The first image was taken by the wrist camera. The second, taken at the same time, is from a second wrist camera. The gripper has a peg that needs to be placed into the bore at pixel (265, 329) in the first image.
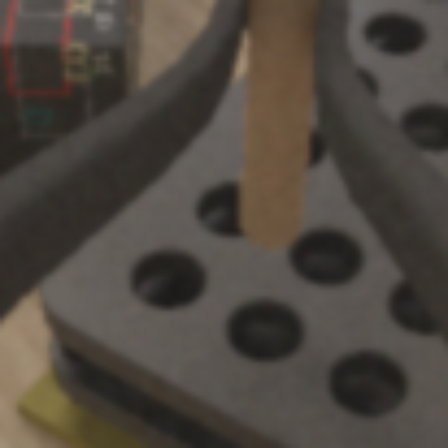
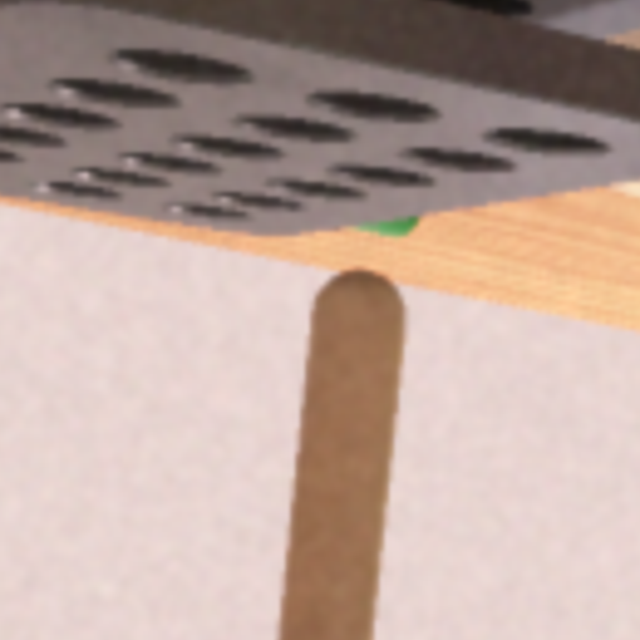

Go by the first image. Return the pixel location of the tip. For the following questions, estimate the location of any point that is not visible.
[271, 237]

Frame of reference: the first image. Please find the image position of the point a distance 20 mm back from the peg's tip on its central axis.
[276, 146]

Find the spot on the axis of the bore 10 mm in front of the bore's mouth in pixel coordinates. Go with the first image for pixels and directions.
[266, 287]

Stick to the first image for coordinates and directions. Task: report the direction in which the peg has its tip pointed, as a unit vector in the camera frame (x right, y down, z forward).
[-0.12, 0.75, 0.65]

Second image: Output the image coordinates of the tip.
[364, 270]

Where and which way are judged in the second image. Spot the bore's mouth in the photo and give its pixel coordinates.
[373, 107]

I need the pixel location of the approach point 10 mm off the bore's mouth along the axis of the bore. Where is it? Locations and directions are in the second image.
[362, 225]

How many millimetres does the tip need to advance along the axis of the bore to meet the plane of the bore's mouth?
13 mm

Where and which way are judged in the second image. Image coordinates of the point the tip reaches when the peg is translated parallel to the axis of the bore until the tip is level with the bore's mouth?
[377, 121]

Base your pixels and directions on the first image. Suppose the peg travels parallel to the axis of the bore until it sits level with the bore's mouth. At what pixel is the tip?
[269, 294]

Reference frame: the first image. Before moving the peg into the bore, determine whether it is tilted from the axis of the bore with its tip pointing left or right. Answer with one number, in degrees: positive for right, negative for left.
-1

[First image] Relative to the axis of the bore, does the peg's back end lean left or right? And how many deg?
1° right

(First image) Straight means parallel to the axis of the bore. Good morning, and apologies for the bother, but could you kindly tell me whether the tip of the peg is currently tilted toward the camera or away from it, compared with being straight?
Away

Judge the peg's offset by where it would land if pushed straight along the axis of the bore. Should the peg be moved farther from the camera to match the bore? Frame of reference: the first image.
No

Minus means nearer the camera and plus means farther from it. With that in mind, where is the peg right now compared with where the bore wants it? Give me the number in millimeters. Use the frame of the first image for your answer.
+7 mm
